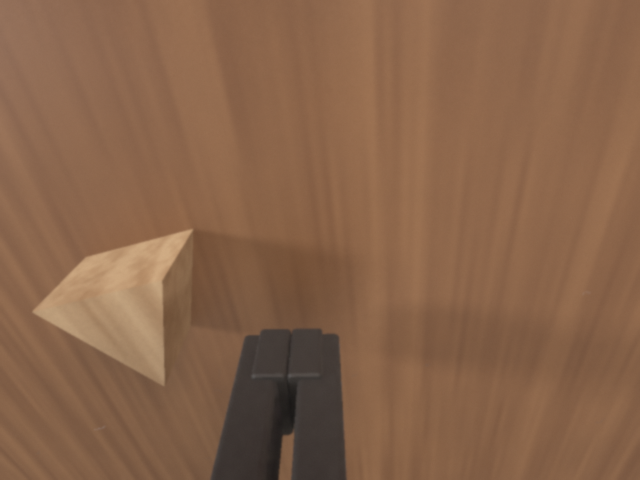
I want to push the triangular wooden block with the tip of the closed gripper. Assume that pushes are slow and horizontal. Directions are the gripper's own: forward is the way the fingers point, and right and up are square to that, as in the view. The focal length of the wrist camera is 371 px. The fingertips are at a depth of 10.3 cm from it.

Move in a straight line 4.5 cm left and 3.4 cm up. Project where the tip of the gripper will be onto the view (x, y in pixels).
[90, 260]

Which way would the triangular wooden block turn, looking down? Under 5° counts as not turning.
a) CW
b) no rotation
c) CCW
c
